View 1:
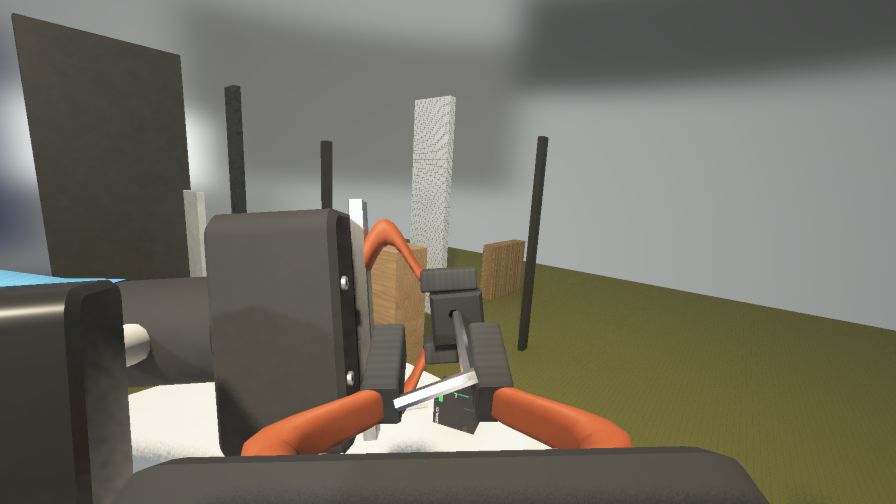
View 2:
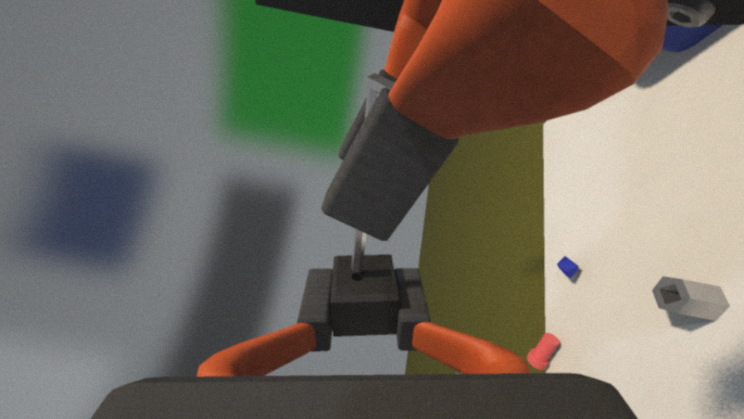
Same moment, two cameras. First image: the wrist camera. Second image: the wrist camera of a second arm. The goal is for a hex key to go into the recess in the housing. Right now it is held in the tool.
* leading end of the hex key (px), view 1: (456, 314)
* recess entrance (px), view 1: (453, 314)
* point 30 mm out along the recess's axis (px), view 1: (458, 333)
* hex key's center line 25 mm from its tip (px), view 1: (461, 337)
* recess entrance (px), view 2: (357, 276)
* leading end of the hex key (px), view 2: (356, 269)
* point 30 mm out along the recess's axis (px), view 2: (356, 187)
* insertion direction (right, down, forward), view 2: [0.00, 0.86, 0.51]
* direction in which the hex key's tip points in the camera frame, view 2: [-0.10, 0.85, 0.51]
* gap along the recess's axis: 2.1 mm
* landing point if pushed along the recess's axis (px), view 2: (356, 274)
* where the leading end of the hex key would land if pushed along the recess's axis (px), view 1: (456, 313)

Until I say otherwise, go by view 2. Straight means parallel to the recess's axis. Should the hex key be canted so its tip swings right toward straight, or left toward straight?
Right

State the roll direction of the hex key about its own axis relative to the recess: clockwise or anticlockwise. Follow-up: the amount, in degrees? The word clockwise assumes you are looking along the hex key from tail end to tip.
16° anticlockwise

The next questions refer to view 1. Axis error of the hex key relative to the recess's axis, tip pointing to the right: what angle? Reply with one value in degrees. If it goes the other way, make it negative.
0

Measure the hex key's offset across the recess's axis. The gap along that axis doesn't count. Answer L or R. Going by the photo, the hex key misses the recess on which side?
R

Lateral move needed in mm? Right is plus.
-0.9 mm
